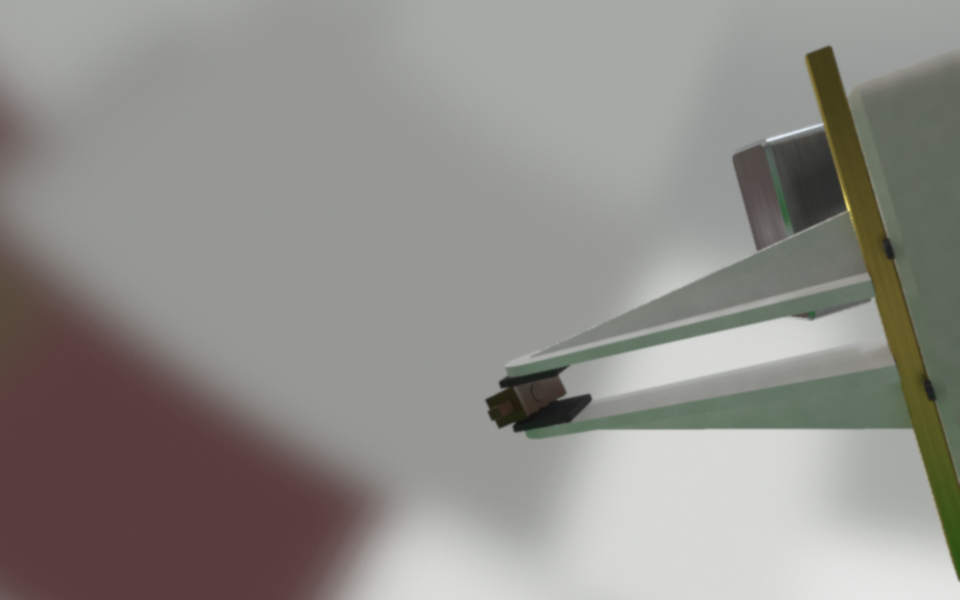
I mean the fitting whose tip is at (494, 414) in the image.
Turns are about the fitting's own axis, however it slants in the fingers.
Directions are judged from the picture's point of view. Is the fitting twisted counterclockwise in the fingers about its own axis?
yes

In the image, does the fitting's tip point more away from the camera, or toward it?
toward
